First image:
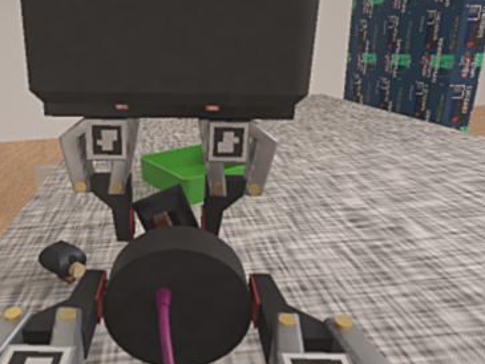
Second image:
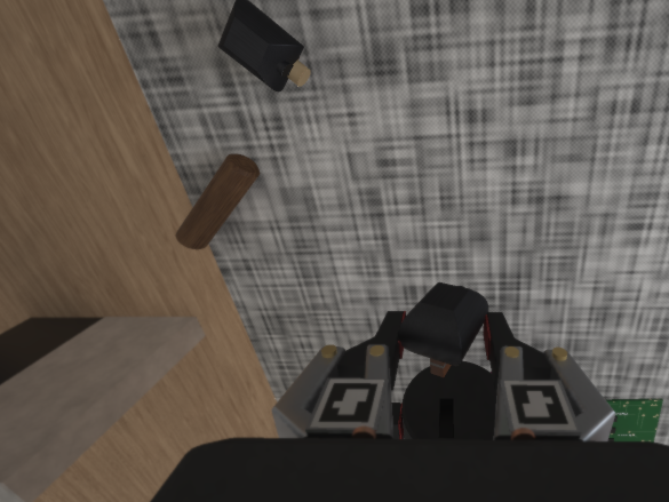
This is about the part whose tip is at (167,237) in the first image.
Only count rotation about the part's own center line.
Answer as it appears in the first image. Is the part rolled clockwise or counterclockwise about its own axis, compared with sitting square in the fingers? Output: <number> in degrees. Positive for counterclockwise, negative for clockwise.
24
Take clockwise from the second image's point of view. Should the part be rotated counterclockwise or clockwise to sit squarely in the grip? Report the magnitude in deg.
24° counterclockwise
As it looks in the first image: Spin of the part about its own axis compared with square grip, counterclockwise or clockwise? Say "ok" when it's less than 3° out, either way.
Counterclockwise
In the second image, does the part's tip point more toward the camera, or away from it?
Away
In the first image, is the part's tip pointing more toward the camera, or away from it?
Toward
